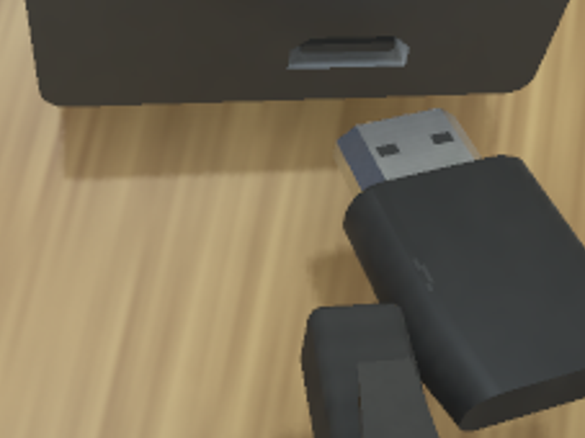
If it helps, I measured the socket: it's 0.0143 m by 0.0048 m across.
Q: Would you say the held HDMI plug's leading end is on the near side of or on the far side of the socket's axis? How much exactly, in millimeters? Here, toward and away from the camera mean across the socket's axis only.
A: Far side, 1.6 mm
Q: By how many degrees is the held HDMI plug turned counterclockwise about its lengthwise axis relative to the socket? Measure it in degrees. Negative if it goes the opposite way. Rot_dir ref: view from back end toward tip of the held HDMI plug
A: 2
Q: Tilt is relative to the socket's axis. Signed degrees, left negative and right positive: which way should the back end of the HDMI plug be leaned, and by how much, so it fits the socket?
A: -11°
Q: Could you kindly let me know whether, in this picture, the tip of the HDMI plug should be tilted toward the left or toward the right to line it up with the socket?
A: The tip should be tilted toward the right.
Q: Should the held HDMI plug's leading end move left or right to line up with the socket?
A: Left
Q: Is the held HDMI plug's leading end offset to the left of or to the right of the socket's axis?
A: Right
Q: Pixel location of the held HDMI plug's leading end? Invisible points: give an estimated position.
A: [394, 129]
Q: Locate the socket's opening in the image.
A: [349, 52]
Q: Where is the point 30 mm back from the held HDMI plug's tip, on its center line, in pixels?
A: [545, 382]
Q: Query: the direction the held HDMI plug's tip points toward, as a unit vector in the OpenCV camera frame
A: [-0.27, -0.69, 0.68]
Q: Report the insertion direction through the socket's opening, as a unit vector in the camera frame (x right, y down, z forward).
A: [-0.07, -0.71, 0.70]
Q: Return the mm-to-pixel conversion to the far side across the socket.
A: 5.9
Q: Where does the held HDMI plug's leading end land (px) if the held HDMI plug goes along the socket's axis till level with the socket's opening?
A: [370, 55]
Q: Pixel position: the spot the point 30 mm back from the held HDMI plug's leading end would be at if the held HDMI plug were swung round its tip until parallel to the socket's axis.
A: [478, 395]
